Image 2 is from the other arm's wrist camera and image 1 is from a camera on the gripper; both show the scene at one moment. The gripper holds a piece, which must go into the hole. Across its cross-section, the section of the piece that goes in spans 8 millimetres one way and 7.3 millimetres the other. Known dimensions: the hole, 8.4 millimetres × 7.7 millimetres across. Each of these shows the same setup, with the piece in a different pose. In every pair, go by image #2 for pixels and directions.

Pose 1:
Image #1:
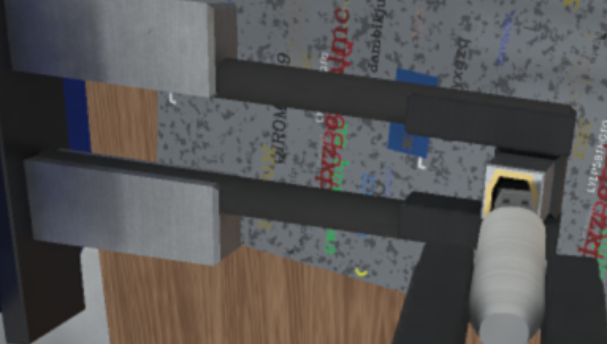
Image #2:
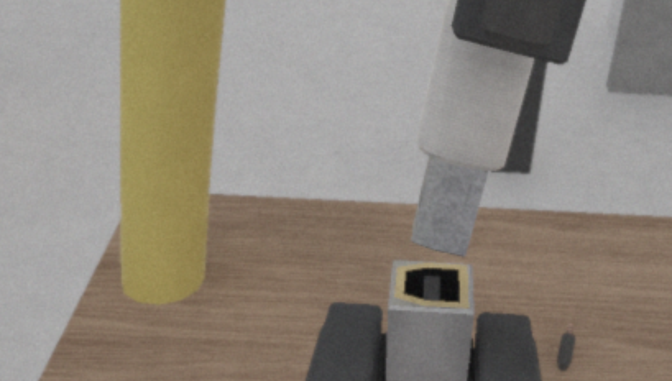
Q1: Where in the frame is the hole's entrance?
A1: (432, 284)

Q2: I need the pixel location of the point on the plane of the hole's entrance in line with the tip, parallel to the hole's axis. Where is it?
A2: (435, 276)

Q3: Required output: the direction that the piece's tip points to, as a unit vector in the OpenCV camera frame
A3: [-0.23, 0.85, 0.48]

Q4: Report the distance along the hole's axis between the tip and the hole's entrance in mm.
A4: 5.6 mm

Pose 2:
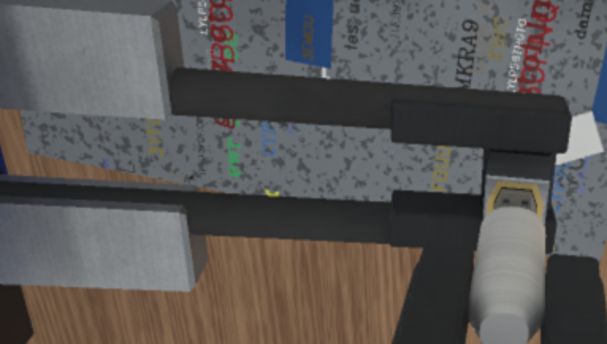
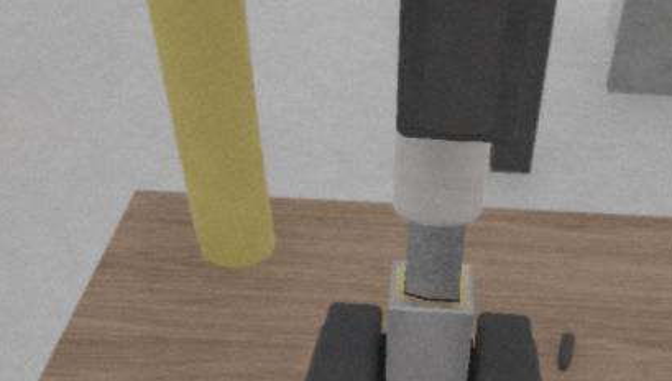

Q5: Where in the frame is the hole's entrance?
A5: (432, 284)

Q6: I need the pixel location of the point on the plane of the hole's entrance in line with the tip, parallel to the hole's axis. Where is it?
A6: (432, 284)

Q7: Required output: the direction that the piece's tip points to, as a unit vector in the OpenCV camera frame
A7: [-0.06, 0.76, 0.65]

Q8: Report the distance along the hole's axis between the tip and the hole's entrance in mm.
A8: 0.1 mm

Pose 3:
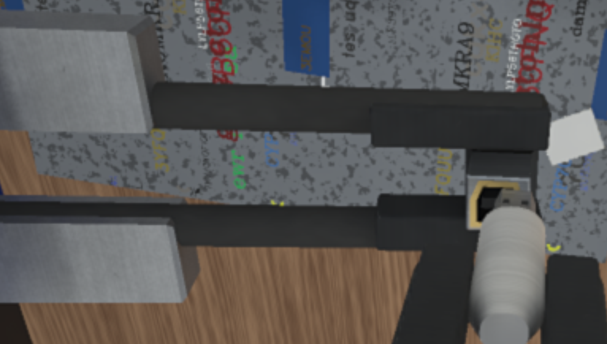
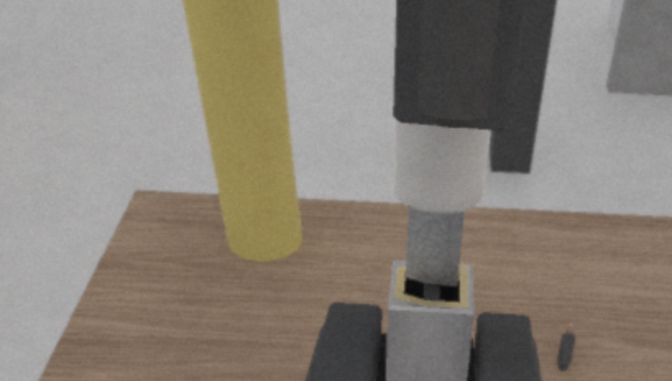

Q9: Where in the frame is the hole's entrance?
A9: (432, 284)

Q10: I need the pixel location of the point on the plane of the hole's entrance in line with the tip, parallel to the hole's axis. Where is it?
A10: (432, 270)

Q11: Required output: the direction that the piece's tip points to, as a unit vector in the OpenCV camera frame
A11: [-0.06, 0.76, 0.65]

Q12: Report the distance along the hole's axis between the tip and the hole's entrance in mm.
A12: 0.2 mm
